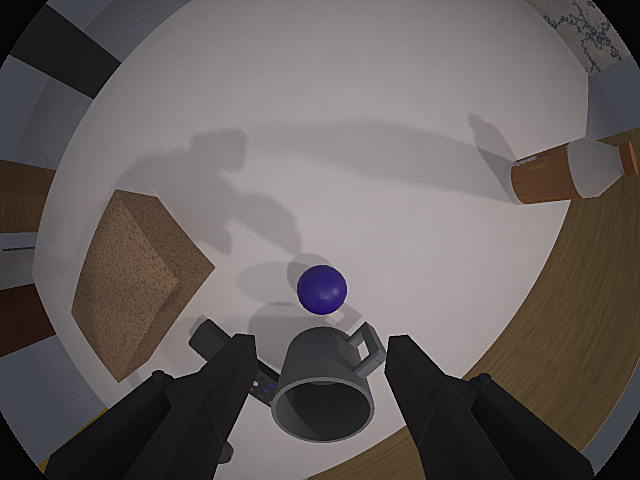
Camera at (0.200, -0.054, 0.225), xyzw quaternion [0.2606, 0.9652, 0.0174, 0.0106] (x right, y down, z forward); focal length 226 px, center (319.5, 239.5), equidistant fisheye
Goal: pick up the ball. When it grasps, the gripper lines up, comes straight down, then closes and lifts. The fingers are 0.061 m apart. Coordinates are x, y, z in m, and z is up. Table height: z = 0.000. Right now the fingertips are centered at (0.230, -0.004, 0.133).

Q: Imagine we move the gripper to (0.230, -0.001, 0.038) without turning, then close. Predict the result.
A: It slips out of the fingers as they lift.

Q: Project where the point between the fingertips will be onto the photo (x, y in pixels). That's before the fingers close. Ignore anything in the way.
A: (323, 302)

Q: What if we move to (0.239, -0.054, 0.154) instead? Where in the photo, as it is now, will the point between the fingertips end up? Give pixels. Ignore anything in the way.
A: (225, 286)

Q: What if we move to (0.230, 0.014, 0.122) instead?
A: (338, 370)
